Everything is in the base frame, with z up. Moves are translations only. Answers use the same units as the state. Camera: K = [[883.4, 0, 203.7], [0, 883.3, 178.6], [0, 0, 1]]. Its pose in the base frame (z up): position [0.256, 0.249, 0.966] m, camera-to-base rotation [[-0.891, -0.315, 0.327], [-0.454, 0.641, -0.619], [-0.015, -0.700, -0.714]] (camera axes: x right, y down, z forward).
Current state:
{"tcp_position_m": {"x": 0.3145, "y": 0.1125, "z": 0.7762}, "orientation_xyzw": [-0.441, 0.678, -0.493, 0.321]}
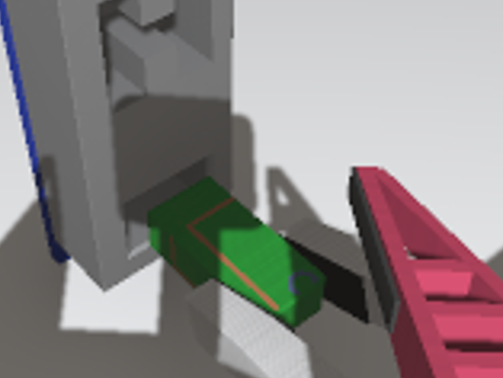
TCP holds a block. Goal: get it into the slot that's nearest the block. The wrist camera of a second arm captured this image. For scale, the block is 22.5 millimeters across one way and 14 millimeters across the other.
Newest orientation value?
[-0.441, 0.678, -0.493, 0.321]
